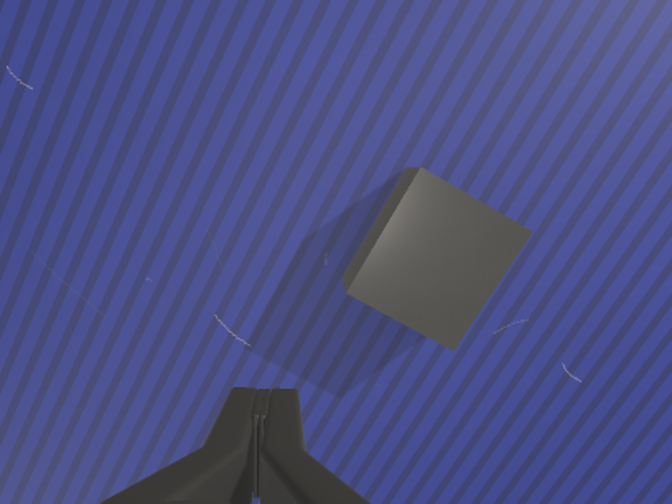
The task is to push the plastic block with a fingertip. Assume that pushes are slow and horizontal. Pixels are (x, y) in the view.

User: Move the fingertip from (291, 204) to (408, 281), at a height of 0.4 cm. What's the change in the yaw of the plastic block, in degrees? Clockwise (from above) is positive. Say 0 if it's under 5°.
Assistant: -38
